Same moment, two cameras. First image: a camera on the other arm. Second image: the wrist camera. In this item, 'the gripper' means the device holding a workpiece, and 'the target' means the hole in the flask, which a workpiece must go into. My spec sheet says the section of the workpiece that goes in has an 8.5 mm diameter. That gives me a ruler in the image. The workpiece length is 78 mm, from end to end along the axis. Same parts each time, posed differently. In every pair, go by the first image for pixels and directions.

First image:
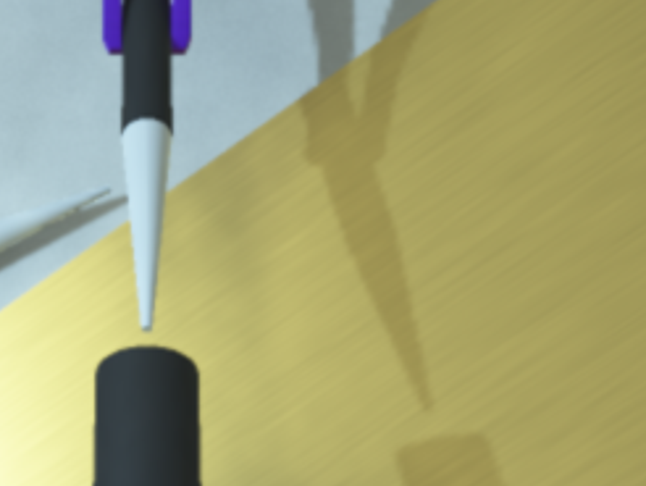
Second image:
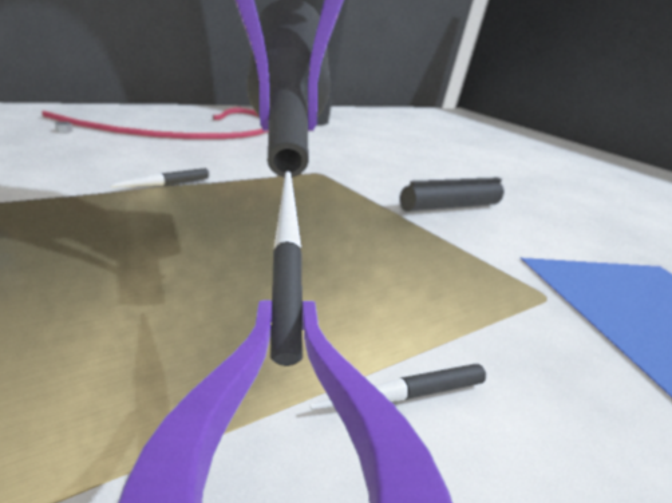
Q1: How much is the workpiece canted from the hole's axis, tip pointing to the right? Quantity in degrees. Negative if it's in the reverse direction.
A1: 0
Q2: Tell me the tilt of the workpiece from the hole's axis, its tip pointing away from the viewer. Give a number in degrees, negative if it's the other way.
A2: 0
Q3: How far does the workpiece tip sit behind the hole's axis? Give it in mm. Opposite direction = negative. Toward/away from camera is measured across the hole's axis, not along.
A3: 0.0
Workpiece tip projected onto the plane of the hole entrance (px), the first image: x=147, y=372

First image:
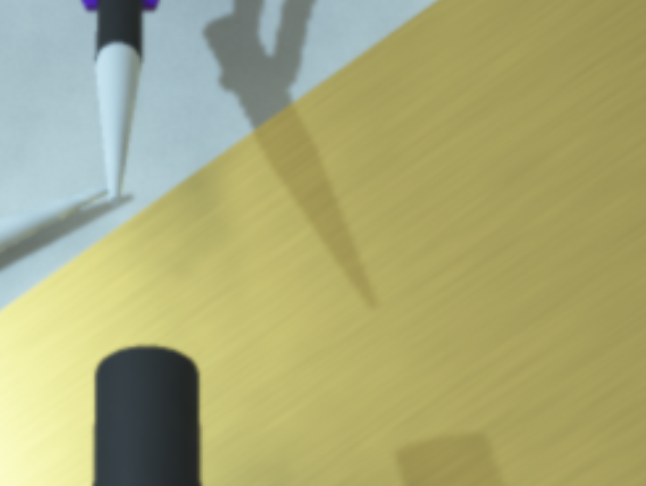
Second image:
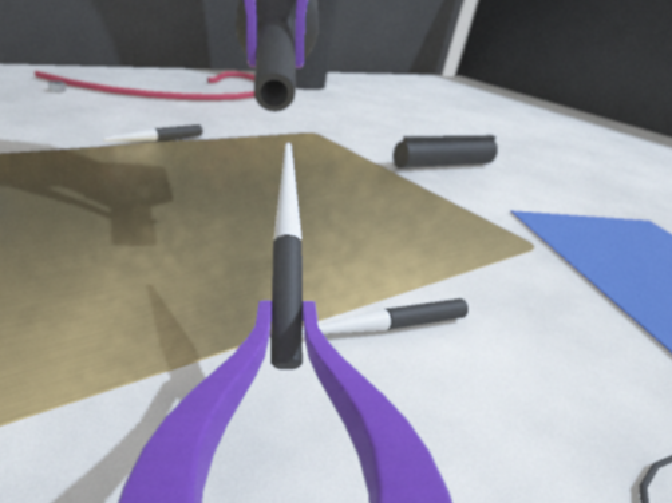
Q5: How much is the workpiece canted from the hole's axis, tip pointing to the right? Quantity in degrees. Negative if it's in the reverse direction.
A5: 0
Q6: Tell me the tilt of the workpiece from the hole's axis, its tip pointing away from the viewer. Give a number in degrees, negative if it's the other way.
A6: -10
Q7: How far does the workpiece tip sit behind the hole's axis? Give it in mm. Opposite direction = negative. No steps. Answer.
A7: -0.5
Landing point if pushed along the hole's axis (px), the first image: x=112, y=370
